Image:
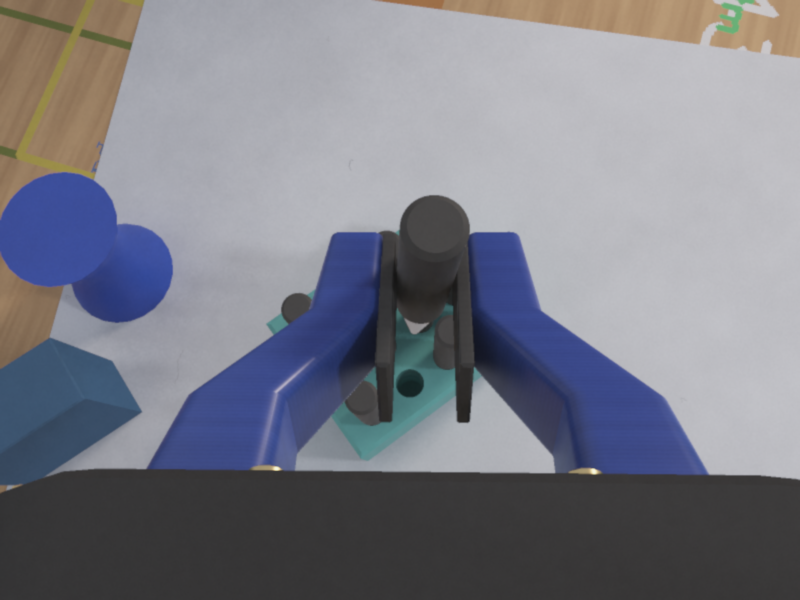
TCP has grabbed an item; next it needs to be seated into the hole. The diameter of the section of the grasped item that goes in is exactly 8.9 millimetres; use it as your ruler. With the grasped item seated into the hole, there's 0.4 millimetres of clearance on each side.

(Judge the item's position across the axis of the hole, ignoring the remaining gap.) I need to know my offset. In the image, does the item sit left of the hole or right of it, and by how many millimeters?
Right of it, 3 mm
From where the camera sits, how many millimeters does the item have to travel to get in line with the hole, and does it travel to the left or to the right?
3 mm, to the left
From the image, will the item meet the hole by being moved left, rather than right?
Yes
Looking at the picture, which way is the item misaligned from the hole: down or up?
Up
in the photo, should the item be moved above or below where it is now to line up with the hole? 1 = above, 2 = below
2
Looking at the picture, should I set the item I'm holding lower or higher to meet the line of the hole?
lower
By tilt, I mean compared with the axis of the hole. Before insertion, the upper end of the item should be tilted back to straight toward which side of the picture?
Left
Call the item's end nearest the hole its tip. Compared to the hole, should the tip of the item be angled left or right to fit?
Right.
